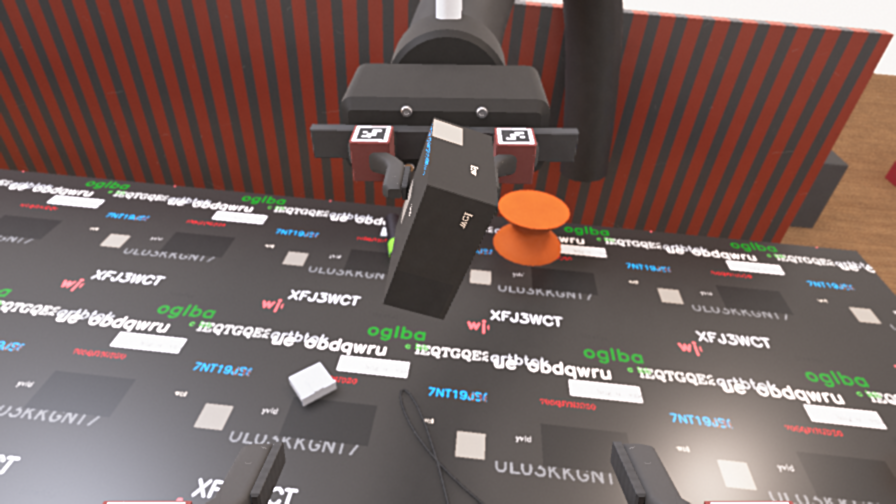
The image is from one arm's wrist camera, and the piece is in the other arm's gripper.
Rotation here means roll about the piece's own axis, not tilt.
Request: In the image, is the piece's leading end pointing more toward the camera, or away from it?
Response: toward
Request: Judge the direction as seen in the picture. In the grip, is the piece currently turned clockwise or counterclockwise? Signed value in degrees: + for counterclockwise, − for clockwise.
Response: -18.7
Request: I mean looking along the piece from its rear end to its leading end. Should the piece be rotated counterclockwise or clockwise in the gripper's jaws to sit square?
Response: clockwise
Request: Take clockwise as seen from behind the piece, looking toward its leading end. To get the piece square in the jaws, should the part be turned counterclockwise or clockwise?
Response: clockwise
